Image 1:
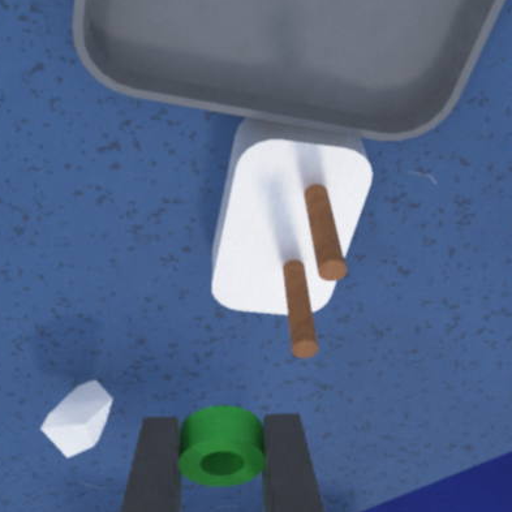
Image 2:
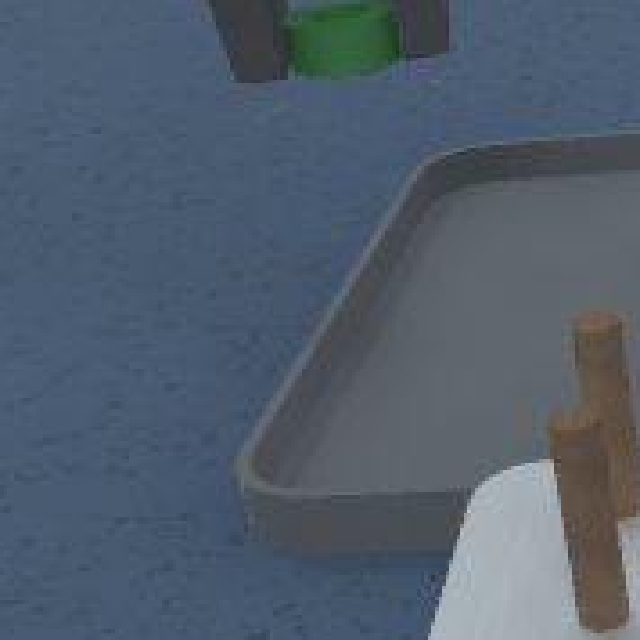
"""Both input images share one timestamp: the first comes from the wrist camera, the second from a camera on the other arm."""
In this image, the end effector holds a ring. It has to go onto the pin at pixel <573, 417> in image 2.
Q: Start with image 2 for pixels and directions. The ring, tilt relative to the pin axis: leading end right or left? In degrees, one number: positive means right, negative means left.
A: 0
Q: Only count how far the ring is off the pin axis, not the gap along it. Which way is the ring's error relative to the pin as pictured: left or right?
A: Left
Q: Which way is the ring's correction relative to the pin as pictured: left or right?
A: Right
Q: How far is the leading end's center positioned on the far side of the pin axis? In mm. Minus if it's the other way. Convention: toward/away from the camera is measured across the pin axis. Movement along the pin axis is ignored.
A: 32.5
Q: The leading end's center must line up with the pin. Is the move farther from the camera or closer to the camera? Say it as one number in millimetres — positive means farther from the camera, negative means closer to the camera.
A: -32.5
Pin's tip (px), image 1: (305, 349)
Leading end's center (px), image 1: (221, 429)
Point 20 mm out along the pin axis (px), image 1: (314, 416)
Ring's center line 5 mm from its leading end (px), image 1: (222, 455)
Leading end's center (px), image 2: (350, 60)
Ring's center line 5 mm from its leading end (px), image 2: (343, 23)
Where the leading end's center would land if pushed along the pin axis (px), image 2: (405, 344)
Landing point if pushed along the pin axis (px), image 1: (221, 267)
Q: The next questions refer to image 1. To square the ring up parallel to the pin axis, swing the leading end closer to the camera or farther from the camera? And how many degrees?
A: 0°
